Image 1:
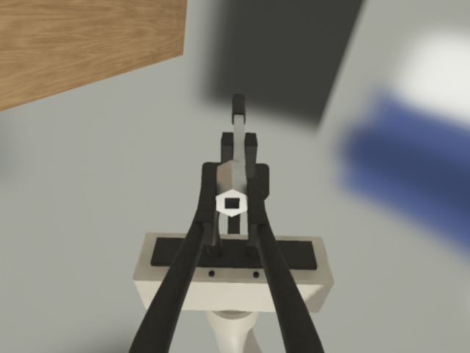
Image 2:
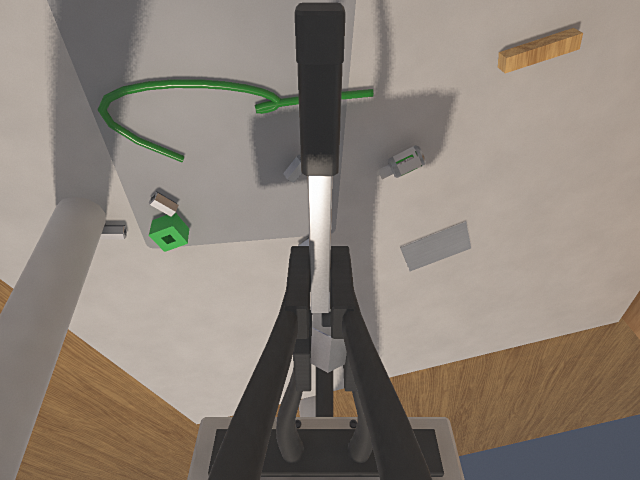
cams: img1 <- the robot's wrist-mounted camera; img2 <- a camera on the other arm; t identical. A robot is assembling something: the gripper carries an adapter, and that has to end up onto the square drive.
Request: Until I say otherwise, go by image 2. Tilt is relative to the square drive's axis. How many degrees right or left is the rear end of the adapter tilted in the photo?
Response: 2° left.
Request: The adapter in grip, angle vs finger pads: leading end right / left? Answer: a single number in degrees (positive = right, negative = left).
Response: 2
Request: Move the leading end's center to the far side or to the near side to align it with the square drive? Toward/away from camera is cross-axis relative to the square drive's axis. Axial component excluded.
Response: Far side
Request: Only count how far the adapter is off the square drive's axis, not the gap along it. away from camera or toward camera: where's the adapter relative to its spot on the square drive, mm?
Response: toward camera, 1 mm
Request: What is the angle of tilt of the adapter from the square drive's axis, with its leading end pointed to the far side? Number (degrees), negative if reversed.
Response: 0
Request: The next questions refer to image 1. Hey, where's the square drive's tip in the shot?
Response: (238, 164)
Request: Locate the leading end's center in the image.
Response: (230, 172)
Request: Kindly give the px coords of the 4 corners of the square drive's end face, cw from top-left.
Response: (232, 158), (245, 159), (244, 169), (232, 169)
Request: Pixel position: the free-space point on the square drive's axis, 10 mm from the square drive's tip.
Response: (239, 175)
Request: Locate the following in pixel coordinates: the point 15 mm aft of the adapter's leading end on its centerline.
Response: (231, 191)
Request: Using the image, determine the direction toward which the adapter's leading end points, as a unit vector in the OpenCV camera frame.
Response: [-0.03, -0.59, 0.81]
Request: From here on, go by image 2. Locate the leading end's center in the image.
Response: (331, 319)
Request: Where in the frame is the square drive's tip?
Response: (319, 305)
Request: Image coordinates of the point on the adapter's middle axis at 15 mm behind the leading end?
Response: (328, 343)
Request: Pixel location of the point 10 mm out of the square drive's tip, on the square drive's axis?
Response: (319, 323)
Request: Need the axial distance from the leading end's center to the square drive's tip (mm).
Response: 6
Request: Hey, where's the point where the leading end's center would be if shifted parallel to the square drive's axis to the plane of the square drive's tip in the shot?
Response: (331, 308)
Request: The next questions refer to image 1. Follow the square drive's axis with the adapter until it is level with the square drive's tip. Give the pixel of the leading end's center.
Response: (231, 165)
